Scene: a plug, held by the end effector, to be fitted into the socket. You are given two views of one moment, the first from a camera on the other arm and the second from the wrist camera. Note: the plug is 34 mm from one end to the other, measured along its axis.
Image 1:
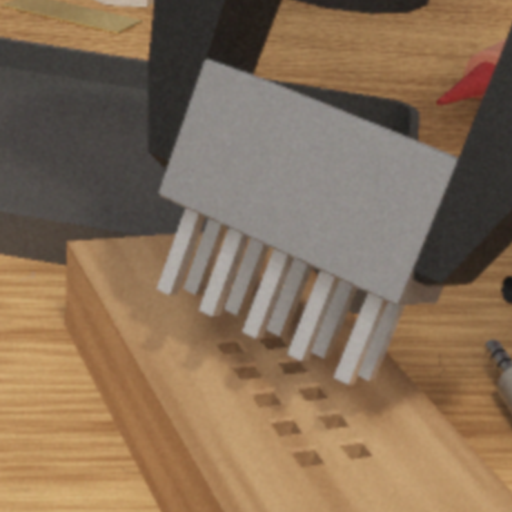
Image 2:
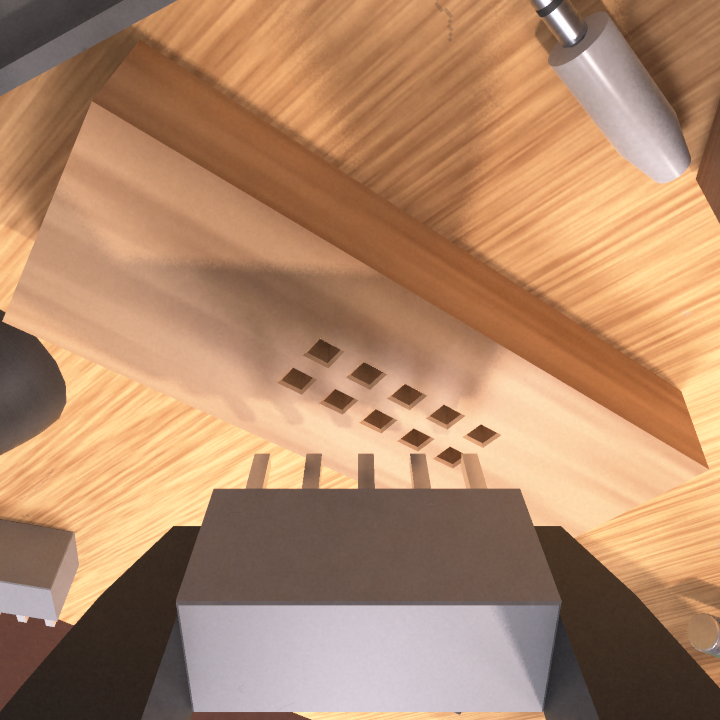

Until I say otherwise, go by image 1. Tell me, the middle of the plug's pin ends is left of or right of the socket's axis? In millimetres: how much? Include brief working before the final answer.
Leading end at (264, 333), socket at (290, 394)
Gap along the axis ≈ 11.4 mm
Pushed straight in, it lands at (256, 396)
Its miss has a component of 33.3 px left
Scale that way ≈ 6.36 px/mm
Offset = 33.3 / 6.36 = 5.2 mm
So: left, 5.2 mm

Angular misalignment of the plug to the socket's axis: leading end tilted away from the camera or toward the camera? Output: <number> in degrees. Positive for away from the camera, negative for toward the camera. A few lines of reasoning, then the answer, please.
If it were straight, the plug would be seen about 61° from end-on
It's seen about 78° from end-on
Its tail end leans 78 - 61 = 17° away from the camera, so its leading end points toward the camera
So: -17

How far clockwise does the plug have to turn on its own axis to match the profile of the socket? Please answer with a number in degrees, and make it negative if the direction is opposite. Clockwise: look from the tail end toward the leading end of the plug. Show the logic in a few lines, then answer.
Across its leading end, its midline runs from (174, 288) to (361, 381)
Matched to the socket, that would run from (220, 296) to (316, 377)
So it's rolled about 35° counterclockwise
So: +35

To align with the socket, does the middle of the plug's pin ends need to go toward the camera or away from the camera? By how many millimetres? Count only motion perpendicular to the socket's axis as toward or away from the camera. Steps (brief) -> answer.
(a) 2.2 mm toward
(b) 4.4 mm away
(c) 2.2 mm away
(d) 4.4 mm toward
Image 1: leading end at (264, 333), socket at (290, 394)
Image 2: leading end at (365, 481), socket at (392, 409)
Let g be the gap along the axis, d the offset away from image 1's camera, and s the offset to the right in image 1
s ≈ -5.2 mm
In image 1 it looks 8.5 mm out along the axis: 0.85 g + 0.53 d + 0.01 s = 8.5
In image 2 it looks 11.5 mm out along the axis: 0.76 g - 0.57 d - 0.3 s = 11.5
Solving: g = 11.4 mm, d = -2.2 mm
So: c

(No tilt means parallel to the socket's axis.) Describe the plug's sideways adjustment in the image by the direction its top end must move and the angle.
Left, 13°

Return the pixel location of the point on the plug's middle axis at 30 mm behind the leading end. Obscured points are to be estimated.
(337, 144)

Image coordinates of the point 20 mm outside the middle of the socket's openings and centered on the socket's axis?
(307, 282)

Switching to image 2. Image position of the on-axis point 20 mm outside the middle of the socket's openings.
(387, 515)

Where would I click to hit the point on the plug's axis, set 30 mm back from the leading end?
(367, 629)

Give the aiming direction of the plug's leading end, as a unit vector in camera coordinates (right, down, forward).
[0.00, -0.42, 0.91]

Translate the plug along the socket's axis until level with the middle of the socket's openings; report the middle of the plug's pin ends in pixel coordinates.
(369, 424)
